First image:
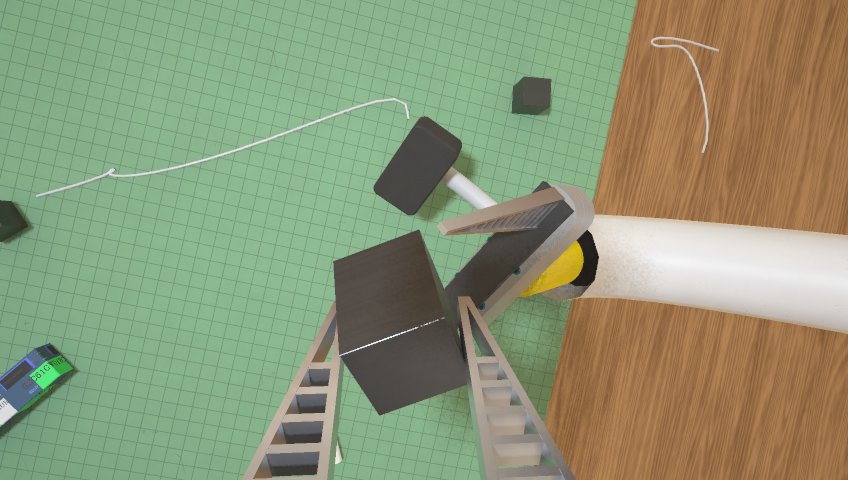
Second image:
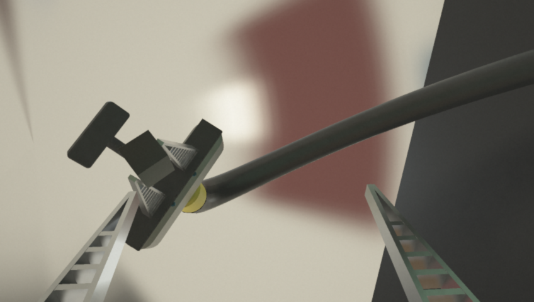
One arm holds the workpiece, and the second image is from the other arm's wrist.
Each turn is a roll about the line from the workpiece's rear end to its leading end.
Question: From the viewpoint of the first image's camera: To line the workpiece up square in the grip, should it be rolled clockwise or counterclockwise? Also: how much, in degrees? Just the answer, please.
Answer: clockwise, 18°
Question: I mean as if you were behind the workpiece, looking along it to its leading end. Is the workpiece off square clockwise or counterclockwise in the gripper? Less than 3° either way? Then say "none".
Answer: counterclockwise
